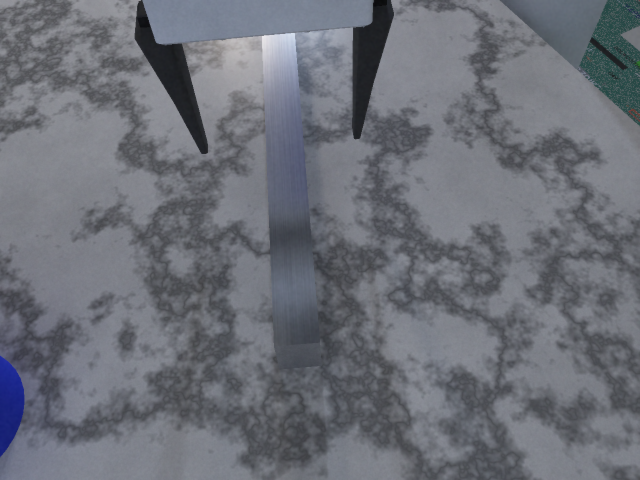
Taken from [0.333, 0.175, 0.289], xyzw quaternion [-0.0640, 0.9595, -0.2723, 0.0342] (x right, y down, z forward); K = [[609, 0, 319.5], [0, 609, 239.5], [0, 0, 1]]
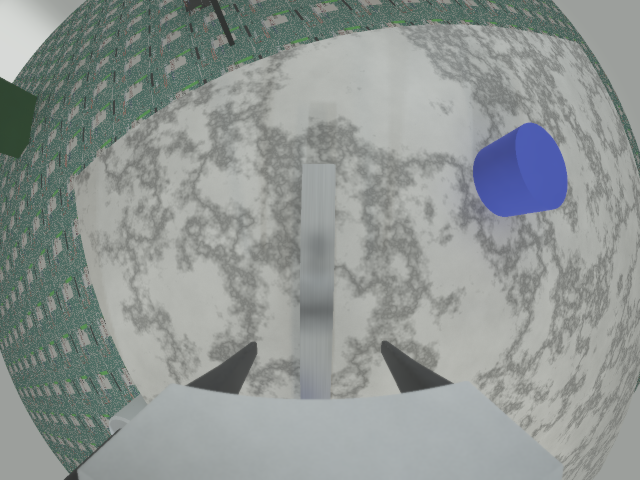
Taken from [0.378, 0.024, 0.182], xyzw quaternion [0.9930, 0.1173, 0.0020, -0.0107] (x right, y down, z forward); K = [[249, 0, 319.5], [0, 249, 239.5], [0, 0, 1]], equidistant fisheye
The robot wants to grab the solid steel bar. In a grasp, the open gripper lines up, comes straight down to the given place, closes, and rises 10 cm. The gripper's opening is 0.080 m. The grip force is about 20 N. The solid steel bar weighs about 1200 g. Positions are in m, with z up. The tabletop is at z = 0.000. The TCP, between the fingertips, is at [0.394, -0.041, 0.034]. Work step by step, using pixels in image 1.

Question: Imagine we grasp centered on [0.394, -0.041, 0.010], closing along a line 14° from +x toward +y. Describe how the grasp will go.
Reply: Open fingertips: [215, 175] and [352, 161]
Their height above the table: 0.010 m
Way in: clear.
The fingers overlap it by 0.020 m from their tips.
Width at the pads: 0.020 m
Once gripped, the pads press on it head-on.
Weight: about 1200 g
Center of mass: [286, 159], 0.002 m horizontally from the middle of where it's gripped
The pads can hold that.
Answer: It's held firmly, and lifts cleanly.
